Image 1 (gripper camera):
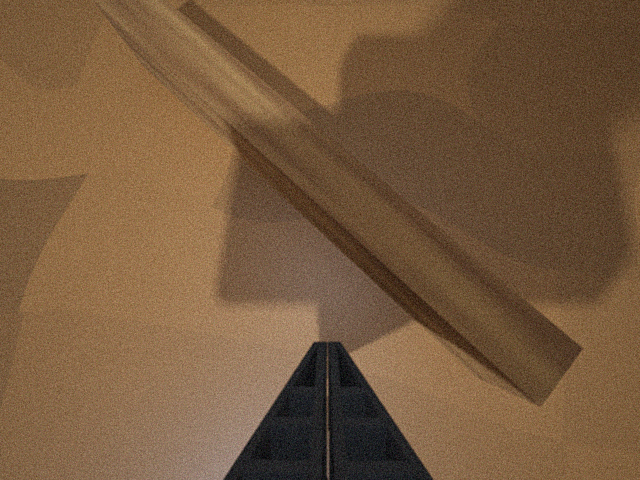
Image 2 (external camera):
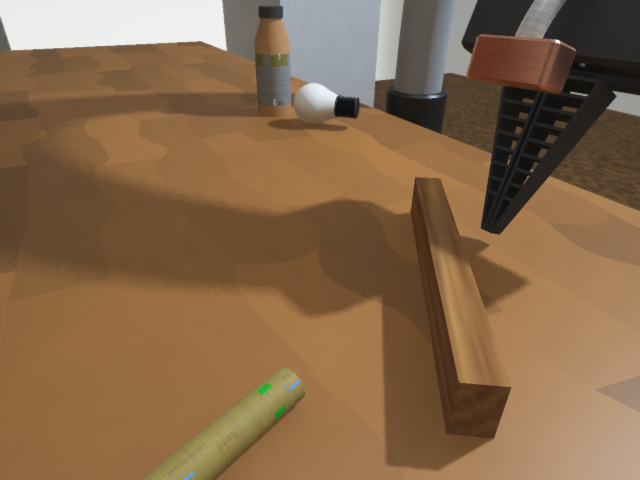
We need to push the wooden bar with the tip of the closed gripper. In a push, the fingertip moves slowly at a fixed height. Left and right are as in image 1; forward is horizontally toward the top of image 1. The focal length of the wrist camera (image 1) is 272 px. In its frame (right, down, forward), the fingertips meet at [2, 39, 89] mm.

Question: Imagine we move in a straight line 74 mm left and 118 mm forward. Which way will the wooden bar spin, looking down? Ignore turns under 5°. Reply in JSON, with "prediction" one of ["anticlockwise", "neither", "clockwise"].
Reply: {"prediction": "neither"}

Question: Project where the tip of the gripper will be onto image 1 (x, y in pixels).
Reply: [156, 69]
